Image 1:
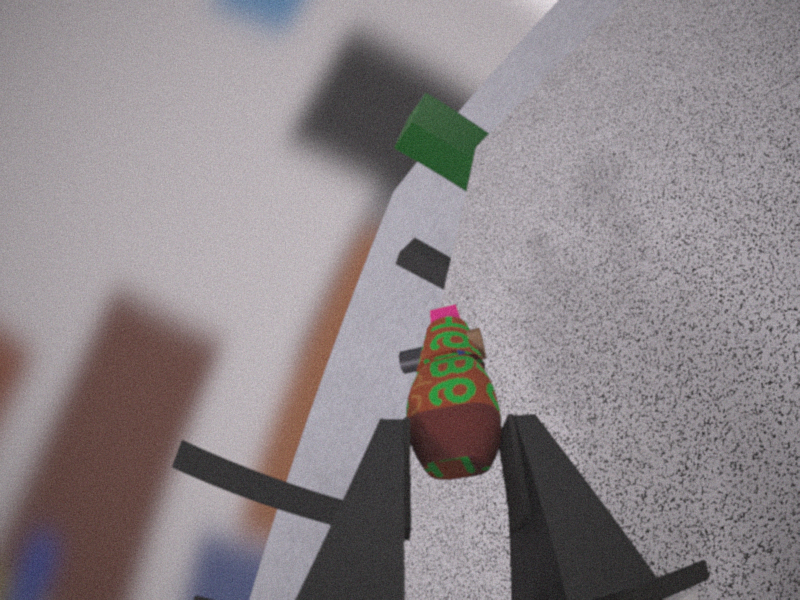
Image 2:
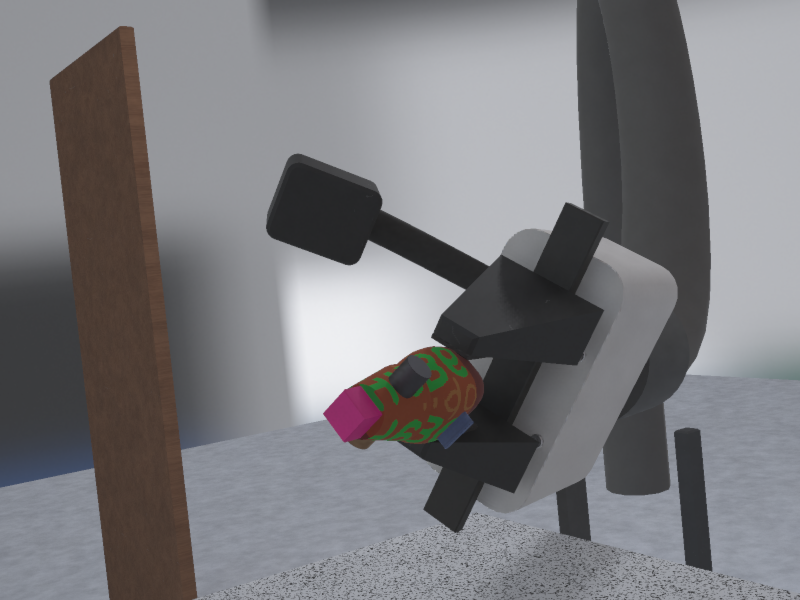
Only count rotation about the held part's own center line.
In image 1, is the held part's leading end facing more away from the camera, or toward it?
Away

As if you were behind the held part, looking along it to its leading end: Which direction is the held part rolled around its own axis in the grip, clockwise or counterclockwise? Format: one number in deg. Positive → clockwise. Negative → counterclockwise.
-20
